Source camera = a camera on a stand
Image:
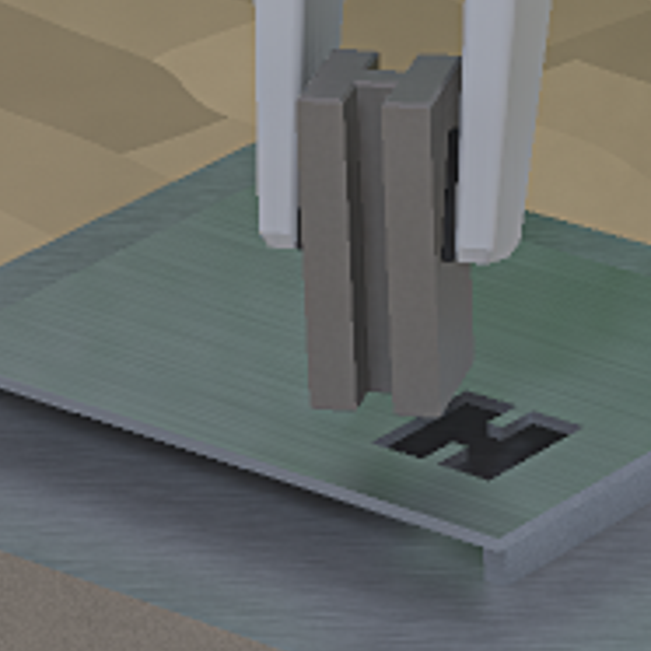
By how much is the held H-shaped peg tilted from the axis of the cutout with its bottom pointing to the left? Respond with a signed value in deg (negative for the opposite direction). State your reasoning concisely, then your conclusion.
Bottom at (392, 387)
30 mm back along its center line: (382, 130)
If it were straight, that would be at (382, 130)
The difference has a component of 0.0 px to the left
At about 9.46 px/mm, that's 0.0 / 9.46 = 0.0 mm
Its rear end leans asin(0.0 / 30) = 0° that way
=> 0
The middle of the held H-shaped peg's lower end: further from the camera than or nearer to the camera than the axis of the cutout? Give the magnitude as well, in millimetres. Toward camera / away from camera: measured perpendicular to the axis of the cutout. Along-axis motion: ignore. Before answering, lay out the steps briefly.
Bottom at (392, 387), cutout at (477, 434)
Gap along the axis ≈ 6.7 mm
Pushed straight in, it lands at (394, 443)
Its miss has a component of 5.2 px nearer to the camera
Scale that way ≈ 3.93 px/mm
Offset = 5.2 / 3.93 = 1.3 mm
=> Nearer, 1.3 mm
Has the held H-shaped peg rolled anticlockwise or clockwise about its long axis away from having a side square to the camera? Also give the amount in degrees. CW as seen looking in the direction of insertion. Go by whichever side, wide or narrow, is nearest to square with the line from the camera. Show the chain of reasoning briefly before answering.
Across its bottom, its midline runs from (331, 382) to (453, 391)
Square to the camera, that would run from (329, 390) to (455, 384)
So it's rolled about 16° clockwise
=> Clockwise, 16°
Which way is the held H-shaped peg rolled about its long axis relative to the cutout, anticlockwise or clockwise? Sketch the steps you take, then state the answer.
Across its bottom, its midline runs from (331, 382) to (453, 391)
Matched to the cutout, that would run from (344, 372) to (441, 402)
So it's rolled about 25° anticlockwise
=> Anticlockwise
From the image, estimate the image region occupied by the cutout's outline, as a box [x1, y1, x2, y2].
[371, 394, 583, 476]
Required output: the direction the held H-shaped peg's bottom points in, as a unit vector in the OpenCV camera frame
[0.06, 0.89, 0.46]
